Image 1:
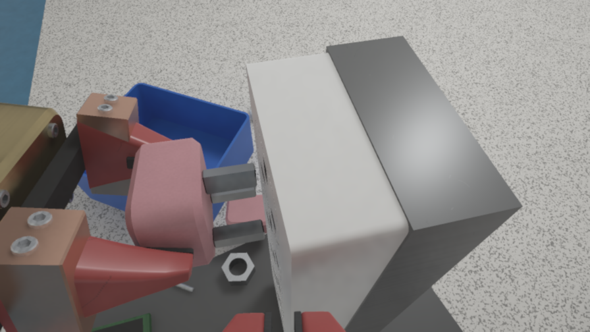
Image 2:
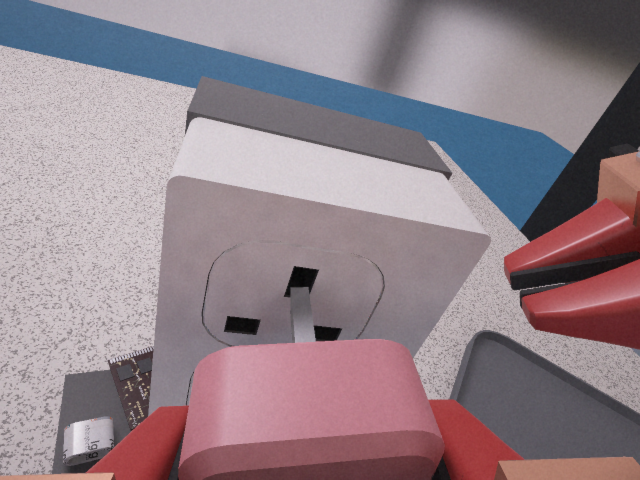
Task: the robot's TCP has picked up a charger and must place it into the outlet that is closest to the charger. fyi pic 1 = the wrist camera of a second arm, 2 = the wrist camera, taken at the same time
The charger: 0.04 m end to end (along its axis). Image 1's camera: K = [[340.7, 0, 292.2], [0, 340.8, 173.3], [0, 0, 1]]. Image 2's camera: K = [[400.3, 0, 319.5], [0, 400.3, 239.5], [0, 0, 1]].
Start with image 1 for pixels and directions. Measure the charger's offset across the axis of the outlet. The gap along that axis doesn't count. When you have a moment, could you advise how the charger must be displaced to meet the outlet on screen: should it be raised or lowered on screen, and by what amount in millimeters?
Raised, 1.9 mm

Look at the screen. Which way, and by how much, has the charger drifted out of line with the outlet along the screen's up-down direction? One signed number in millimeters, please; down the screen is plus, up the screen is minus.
+1.9 mm

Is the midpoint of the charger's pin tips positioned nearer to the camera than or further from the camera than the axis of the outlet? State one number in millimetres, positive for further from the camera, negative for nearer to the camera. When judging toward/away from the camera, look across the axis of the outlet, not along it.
0.5

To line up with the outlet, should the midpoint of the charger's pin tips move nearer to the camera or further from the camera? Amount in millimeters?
Nearer, 0.5 mm

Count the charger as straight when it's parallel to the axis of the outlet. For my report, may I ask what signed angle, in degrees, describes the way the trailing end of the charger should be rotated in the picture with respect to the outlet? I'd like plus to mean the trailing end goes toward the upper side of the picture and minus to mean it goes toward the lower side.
-2°

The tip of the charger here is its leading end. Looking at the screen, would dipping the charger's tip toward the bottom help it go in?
No

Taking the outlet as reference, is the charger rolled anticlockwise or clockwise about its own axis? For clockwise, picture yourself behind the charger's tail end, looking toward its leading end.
Anticlockwise

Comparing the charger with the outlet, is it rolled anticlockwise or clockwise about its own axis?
Anticlockwise

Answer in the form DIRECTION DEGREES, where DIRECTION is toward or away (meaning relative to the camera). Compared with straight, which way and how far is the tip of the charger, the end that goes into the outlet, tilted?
away 2

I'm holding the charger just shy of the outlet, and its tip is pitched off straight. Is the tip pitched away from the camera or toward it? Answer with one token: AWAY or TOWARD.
AWAY
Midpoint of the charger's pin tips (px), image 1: (257, 189)
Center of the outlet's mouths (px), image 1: (266, 182)
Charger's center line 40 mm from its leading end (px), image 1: (144, 207)
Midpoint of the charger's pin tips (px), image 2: (298, 321)
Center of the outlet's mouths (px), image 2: (293, 305)
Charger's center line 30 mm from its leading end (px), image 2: (309, 442)
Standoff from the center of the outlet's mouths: 3.8 mm
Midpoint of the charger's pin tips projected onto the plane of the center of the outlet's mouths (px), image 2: (297, 309)
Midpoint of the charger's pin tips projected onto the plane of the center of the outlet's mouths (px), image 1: (267, 187)

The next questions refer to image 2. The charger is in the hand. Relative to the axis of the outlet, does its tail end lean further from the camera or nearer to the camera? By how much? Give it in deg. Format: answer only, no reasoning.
Nearer, 2 degrees

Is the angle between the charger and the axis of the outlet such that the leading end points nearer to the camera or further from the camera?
Further

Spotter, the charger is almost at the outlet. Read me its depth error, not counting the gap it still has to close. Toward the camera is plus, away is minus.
-1.8 mm

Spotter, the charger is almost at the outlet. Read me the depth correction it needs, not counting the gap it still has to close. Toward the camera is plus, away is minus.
+1.8 mm
